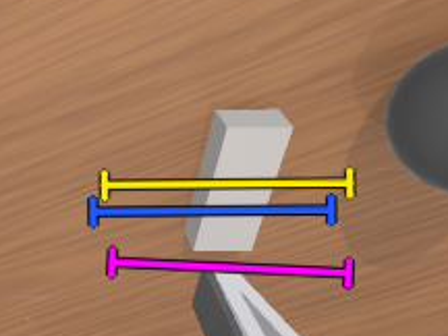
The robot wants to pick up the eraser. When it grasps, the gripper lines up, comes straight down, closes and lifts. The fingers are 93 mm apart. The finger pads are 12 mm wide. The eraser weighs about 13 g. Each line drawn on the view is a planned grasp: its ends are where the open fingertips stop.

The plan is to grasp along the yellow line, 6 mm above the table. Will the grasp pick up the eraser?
Yes
